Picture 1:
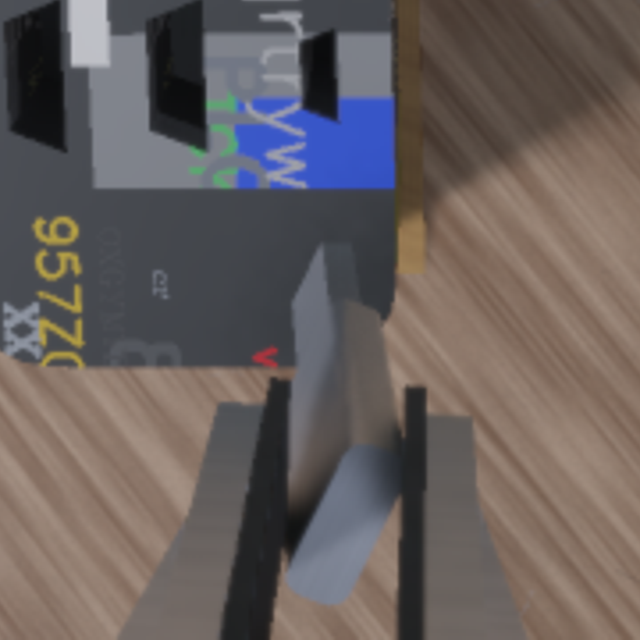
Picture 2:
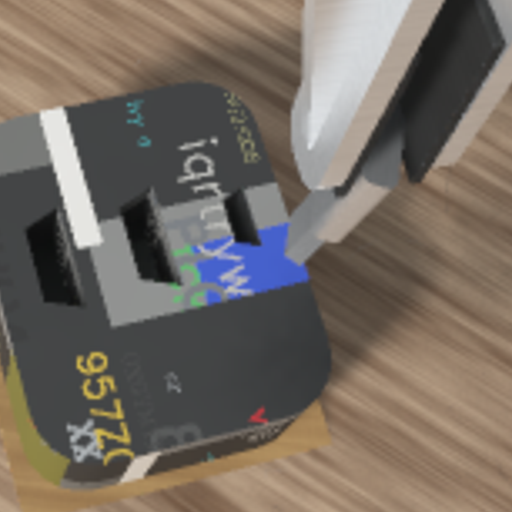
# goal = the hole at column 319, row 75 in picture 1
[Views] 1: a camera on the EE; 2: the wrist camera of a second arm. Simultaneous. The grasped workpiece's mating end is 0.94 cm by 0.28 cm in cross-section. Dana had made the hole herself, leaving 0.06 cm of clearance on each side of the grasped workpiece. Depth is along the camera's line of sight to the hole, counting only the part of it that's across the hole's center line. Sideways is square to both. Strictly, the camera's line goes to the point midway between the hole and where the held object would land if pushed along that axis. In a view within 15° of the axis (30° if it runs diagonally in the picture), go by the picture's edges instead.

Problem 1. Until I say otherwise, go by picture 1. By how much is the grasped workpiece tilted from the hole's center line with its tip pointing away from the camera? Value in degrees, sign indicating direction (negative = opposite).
+1

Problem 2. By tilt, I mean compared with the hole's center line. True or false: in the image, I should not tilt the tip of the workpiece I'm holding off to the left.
True

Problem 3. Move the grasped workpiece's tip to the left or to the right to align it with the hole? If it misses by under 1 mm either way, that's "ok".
left

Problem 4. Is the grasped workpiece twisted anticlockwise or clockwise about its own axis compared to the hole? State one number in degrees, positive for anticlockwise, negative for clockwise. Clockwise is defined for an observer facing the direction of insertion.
-27

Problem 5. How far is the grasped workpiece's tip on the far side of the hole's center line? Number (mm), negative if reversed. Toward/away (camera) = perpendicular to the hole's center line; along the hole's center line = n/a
+11.6

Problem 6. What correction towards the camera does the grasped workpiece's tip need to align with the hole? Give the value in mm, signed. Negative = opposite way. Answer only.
+11.6

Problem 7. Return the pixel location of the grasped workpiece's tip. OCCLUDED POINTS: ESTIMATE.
[319, 276]

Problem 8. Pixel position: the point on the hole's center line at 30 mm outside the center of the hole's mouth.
[296, 206]

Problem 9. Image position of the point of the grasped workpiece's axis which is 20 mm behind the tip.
[333, 398]

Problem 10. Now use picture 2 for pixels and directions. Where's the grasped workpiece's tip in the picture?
[295, 238]

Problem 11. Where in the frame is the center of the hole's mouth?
[240, 218]

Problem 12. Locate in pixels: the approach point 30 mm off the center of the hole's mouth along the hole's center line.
[276, 151]

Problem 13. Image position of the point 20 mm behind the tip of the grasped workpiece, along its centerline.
[341, 188]

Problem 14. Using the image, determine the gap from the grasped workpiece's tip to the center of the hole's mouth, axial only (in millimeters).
21.6

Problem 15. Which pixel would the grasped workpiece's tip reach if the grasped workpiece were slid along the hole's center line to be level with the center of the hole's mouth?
[267, 280]

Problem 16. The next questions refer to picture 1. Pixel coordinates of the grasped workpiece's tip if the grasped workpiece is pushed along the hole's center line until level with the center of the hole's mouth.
[332, 174]
